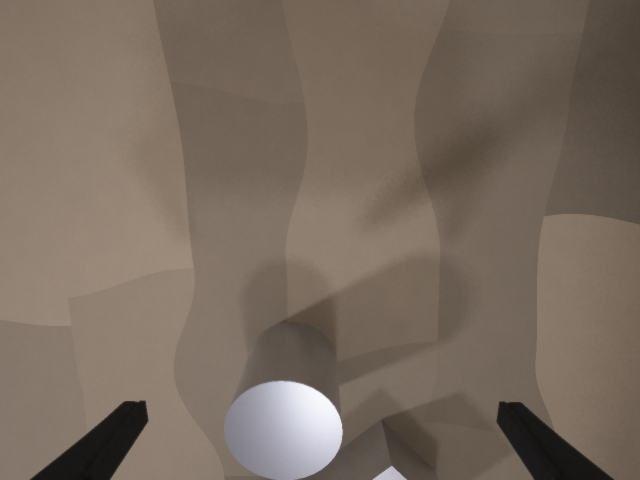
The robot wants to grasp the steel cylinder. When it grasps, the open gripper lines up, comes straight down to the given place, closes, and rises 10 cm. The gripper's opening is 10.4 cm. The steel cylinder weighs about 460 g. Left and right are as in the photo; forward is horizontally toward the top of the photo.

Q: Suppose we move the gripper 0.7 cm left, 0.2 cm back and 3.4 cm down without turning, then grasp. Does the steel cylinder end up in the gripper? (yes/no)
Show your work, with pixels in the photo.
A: Open fingertips: (172, 351) and (434, 351)
Their height above the table: 2.3 cm
Way in: clear.
The fingers overlap it by 2.0 cm from their tips.
They only catch its edge, so the first finger pushes it aside.
Answer: no
